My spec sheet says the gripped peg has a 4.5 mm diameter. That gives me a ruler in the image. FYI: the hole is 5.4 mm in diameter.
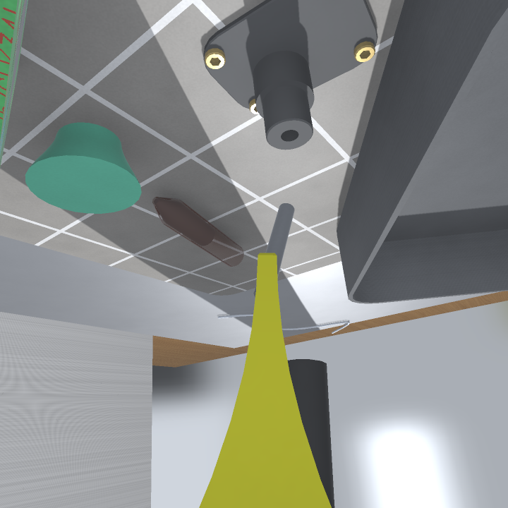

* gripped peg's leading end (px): (286, 209)
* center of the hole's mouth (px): (289, 135)
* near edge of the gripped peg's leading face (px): (286, 203)
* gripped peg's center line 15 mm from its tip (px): (276, 246)
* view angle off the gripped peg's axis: 40 deg
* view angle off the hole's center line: 52 deg
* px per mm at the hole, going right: 3.3
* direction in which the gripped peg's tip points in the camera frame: [0.23, -0.70, 0.68]
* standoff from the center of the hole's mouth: 24.7 mm
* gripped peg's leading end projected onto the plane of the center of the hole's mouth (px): (277, 138)
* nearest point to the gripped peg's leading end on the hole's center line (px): (300, 207)
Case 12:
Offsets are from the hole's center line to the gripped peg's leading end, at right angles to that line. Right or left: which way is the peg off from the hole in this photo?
It's off to the left.
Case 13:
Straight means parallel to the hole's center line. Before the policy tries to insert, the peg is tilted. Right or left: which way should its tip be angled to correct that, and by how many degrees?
Left, 14 degrees
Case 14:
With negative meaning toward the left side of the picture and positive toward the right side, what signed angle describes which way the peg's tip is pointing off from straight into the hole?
+14°
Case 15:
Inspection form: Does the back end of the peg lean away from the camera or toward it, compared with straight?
The back end leans 24° toward the camera.
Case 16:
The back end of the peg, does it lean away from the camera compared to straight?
No
